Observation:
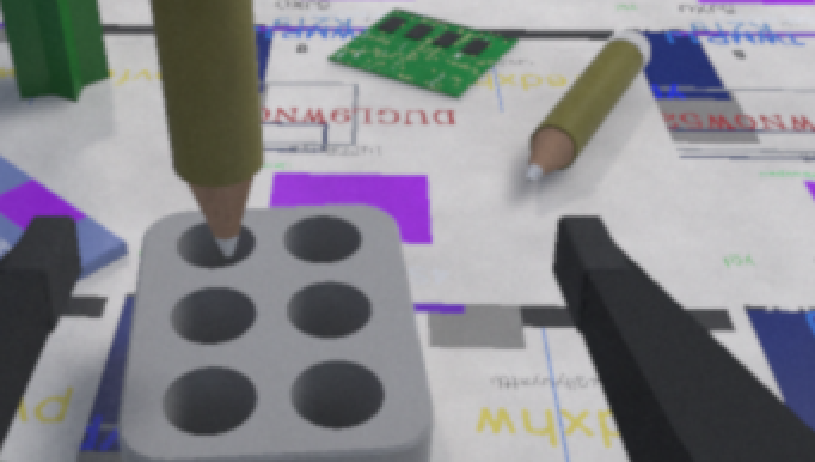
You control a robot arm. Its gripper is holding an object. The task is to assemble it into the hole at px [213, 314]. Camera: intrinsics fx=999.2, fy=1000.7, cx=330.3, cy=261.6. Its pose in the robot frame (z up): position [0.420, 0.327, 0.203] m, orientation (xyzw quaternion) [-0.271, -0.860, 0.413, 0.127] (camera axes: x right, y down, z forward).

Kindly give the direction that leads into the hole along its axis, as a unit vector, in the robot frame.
[0.00, 0.00, -1.00]

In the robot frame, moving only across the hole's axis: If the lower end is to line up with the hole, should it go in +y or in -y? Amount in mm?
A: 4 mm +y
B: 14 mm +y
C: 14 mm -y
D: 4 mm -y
C

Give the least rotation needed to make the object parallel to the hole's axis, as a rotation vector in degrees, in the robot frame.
[-1, 0, 0]

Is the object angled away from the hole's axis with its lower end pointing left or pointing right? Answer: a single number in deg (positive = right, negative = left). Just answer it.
1

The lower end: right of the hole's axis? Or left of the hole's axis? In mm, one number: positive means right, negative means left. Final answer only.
5

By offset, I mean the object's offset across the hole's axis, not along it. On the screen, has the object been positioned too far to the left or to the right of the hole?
It has been positioned too far to the right.

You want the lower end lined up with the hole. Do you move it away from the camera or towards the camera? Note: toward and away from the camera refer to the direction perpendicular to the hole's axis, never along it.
Away

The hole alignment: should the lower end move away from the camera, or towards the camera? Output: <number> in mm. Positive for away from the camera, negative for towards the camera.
14

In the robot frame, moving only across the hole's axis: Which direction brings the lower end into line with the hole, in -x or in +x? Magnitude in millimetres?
-x, 2 mm

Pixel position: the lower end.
(228, 254)

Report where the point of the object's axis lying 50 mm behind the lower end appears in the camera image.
(205, 38)

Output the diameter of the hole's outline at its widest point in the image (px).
87 px

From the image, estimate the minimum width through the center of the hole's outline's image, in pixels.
57 px

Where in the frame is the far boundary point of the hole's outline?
(211, 287)

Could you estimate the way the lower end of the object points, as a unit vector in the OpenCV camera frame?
[0.02, 0.79, 0.62]

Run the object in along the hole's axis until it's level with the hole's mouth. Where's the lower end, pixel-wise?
(237, 351)

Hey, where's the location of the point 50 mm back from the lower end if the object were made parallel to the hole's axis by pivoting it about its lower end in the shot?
(209, 39)
